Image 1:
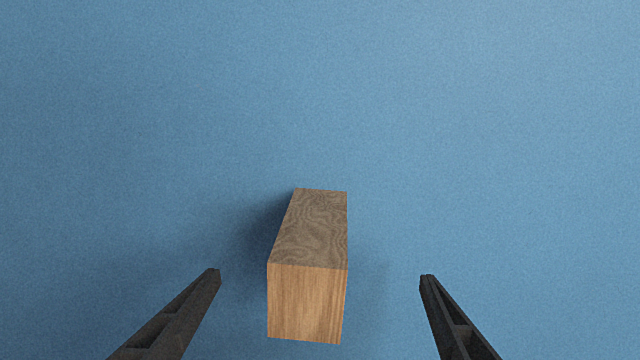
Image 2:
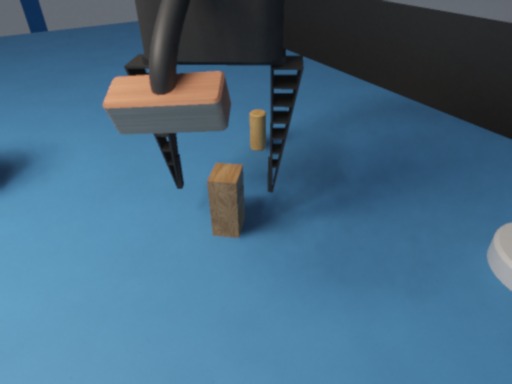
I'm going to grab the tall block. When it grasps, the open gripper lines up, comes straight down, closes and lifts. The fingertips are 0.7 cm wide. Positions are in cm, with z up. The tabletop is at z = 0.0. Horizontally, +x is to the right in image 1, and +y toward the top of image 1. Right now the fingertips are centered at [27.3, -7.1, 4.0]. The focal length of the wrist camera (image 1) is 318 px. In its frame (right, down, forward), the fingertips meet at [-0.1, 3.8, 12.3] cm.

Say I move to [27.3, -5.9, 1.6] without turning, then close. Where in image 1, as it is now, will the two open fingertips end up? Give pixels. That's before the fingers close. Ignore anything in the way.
[236, 220] and [410, 223]

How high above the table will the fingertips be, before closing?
1.6 cm

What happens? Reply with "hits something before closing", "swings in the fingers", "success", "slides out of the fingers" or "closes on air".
success
